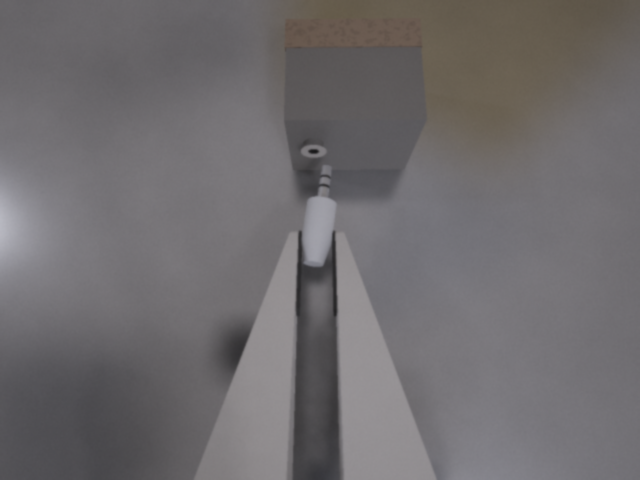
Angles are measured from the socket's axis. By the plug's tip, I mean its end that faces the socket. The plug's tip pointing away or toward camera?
away
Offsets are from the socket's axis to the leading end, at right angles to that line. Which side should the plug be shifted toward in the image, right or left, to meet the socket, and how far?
Left, 4.6 mm
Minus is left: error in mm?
4.6 mm
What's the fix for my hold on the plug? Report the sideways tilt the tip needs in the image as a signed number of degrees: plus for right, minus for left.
-8°
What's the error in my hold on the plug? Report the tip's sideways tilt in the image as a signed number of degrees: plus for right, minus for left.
8°
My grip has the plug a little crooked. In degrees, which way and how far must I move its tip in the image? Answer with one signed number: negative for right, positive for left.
8°
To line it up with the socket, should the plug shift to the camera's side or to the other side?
the camera's side
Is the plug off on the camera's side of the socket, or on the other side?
the other side
